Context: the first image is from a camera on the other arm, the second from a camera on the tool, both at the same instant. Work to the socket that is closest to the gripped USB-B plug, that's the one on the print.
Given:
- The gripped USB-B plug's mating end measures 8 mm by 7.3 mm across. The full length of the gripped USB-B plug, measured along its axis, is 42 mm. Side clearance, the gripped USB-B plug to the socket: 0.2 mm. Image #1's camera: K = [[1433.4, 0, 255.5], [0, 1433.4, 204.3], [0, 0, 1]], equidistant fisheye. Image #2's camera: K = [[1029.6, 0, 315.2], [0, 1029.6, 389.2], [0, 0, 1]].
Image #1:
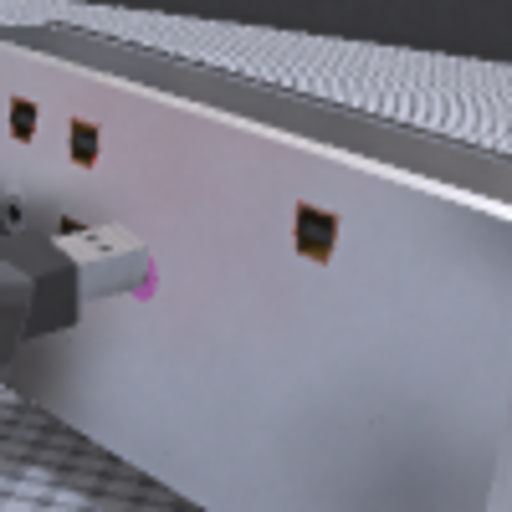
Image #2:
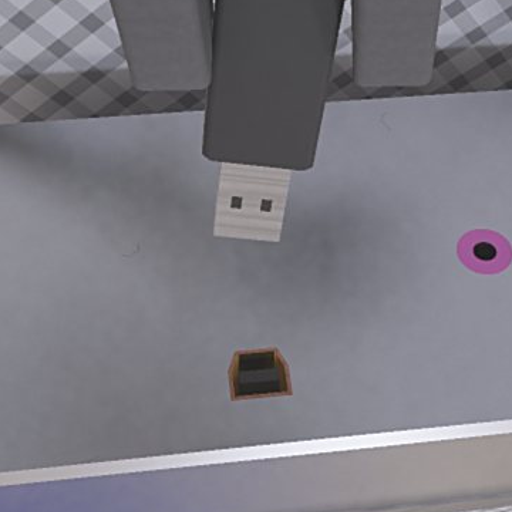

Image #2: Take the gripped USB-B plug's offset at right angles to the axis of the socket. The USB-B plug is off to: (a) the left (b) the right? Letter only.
a
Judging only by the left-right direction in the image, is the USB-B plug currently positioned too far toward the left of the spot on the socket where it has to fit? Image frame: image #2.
Yes
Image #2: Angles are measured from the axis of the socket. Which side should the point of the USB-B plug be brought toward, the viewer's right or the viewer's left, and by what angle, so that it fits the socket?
The viewer's right, 6.9°
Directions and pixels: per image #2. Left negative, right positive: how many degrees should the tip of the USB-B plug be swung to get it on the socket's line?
6.9°
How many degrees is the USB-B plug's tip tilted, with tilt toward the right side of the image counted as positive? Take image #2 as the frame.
-6.9°
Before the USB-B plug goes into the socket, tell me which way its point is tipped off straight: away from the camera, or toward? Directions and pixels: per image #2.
Toward
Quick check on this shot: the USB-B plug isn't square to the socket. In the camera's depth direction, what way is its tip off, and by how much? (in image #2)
Toward the camera, 10.3°
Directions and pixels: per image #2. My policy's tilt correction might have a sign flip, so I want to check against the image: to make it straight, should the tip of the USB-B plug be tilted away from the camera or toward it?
The tip should be tilted away from the camera.
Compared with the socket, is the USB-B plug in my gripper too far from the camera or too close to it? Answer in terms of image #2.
It's too close to the camera.
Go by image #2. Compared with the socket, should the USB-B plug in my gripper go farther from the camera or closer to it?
It should go farther from the camera.
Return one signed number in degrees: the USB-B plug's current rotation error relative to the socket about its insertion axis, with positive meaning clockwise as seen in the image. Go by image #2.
7.2
